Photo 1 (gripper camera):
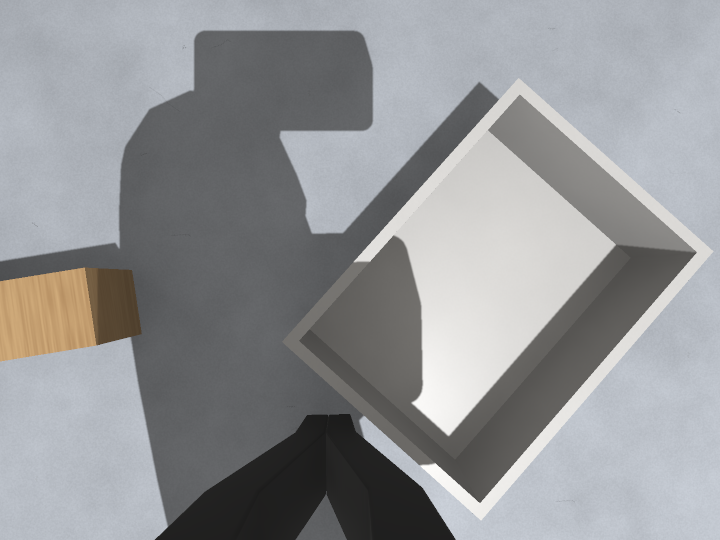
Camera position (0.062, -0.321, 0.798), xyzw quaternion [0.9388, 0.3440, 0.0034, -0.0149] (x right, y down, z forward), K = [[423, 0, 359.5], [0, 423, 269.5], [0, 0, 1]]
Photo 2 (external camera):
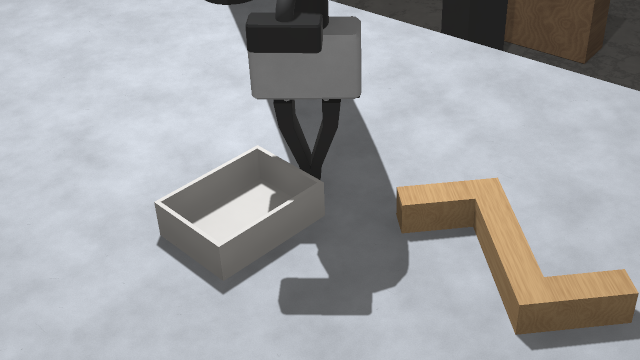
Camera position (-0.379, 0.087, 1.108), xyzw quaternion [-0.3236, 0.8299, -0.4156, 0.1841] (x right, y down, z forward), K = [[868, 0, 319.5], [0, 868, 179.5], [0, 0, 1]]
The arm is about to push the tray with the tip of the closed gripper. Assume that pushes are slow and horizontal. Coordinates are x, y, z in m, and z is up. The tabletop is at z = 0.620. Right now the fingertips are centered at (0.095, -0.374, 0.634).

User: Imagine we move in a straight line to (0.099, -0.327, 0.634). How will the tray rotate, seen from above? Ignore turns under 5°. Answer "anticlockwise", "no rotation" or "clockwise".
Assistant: no rotation

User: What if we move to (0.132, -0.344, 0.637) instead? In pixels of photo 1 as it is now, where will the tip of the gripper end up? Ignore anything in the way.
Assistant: (452, 446)

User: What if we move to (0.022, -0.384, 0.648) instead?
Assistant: (147, 343)

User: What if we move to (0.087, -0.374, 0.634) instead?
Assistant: (311, 428)

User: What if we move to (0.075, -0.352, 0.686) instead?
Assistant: (312, 405)

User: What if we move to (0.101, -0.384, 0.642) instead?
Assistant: (321, 483)
